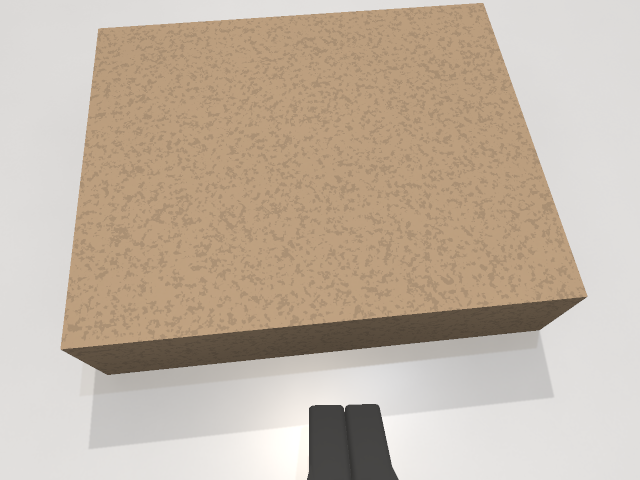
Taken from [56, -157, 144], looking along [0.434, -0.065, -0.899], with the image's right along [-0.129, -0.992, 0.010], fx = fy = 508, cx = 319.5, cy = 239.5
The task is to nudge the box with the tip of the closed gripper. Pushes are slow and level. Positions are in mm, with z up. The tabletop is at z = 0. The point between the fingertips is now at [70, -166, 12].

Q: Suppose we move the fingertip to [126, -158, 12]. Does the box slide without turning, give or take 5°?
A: No

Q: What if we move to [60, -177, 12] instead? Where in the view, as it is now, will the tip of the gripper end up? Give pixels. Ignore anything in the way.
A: [395, 458]

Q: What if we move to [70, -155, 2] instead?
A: [300, 429]

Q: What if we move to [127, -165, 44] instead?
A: [309, 156]
